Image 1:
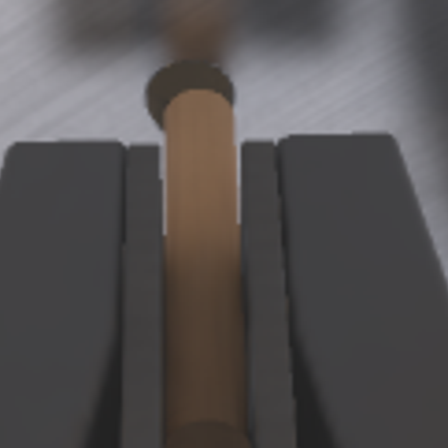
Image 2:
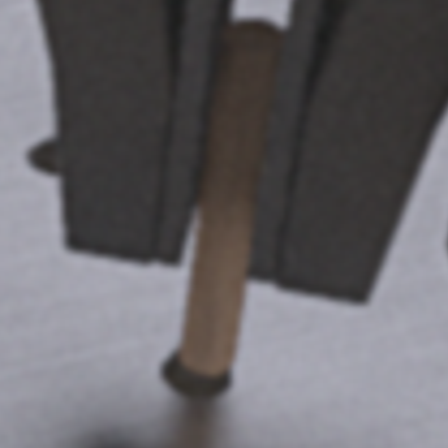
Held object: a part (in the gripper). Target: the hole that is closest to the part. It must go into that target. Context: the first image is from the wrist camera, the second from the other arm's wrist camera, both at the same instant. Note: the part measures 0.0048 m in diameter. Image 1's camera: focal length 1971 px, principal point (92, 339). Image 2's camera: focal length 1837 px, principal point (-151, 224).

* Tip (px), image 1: (199, 119)
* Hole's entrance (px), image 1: (189, 100)
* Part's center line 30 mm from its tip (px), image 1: (206, 424)
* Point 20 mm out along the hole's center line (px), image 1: (192, 285)
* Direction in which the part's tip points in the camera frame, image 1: [0.03, -0.65, 0.76]
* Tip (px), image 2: (207, 354)
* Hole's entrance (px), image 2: (197, 371)
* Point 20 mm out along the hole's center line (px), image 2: (223, 188)
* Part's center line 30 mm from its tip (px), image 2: (251, 59)
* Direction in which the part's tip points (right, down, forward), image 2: [0.02, 0.77, 0.64]
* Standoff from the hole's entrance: 0.23 cm
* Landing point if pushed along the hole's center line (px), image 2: (204, 373)
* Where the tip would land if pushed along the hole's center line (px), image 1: (198, 100)
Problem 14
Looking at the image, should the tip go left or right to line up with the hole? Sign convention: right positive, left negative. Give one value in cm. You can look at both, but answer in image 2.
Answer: -0.06
